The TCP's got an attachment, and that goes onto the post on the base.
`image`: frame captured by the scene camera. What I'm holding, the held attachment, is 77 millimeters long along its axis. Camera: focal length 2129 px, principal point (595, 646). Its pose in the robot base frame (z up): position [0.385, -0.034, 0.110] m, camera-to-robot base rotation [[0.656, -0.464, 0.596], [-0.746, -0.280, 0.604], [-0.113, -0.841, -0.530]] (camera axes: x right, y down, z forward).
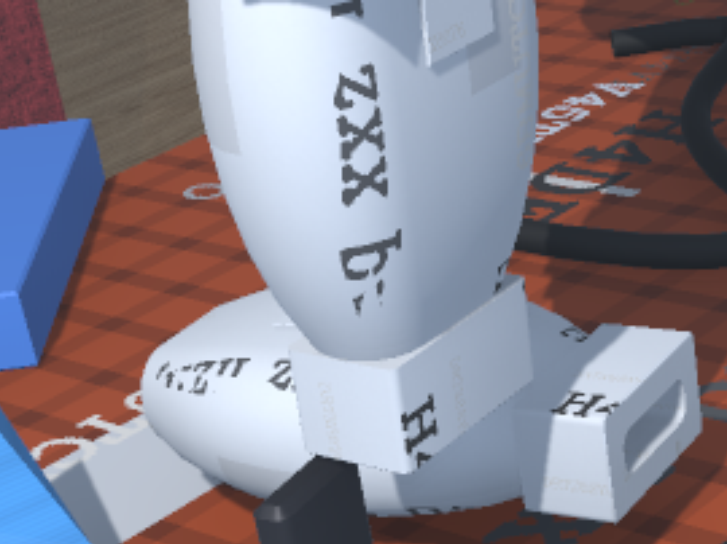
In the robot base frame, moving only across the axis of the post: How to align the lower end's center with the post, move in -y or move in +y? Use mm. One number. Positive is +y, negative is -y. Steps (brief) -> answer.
Move right ≈ -15.4 mm, along [0.78, -0.62, 0.00]
Move away from the camera ≈ -9.5 mm, along [0.62, 0.78, 0.00]
y: -15.4 × -0.62 + -9.5 × 0.78 = 2.1 mm
=> 2.1
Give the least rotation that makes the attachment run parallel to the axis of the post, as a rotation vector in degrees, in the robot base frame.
[-2, -1, 0]
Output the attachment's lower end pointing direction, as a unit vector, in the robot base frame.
[-0.01, 0.03, -1.00]
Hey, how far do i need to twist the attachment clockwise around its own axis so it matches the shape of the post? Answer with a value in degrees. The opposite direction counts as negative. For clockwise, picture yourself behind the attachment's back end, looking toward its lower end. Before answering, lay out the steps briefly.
Across its lower end, its midline runs from (371, 403) to (475, 425)
Matched to the post, that would run from (367, 406) to (479, 422)
So it's rolled about 6° clockwise
=> -6
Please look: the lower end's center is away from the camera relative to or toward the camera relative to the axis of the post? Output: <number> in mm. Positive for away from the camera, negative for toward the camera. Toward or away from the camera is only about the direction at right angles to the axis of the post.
9.5
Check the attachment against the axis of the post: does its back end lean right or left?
right
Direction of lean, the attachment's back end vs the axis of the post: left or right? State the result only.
right
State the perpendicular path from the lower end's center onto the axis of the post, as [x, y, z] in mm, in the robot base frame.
[-17.9, 2.2, 0.0]
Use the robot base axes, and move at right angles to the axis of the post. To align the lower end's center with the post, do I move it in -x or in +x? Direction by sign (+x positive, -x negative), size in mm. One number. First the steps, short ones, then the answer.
Move right ≈ -15.4 mm, along [0.78, -0.62, 0.00]
Move away from the camera ≈ -9.5 mm, along [0.62, 0.78, 0.00]
x: -15.4 × 0.78 + -9.5 × 0.62 = -17.9 mm
=> -17.9
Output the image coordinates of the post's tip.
(303, 474)
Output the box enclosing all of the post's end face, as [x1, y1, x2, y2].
[264, 446, 341, 505]
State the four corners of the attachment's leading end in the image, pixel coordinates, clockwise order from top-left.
(301, 452), (435, 357), (538, 377), (408, 477)
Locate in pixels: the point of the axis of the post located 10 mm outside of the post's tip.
(287, 398)
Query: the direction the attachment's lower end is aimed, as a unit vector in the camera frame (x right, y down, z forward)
[0.08, 0.84, 0.54]
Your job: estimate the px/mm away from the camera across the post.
3.8
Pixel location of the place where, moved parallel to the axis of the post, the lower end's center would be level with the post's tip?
(423, 418)
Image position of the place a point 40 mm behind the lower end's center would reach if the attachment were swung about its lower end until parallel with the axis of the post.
(367, 94)
